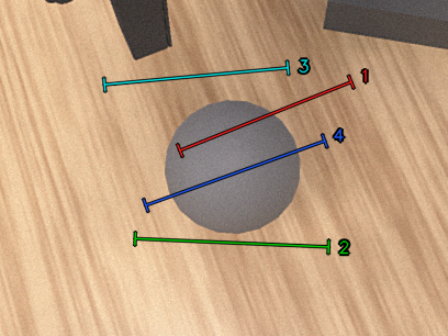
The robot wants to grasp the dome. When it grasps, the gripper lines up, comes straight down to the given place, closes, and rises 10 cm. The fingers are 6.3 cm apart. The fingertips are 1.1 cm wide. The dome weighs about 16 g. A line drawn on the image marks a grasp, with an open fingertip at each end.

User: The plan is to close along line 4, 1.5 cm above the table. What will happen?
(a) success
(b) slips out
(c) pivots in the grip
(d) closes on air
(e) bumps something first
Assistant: b
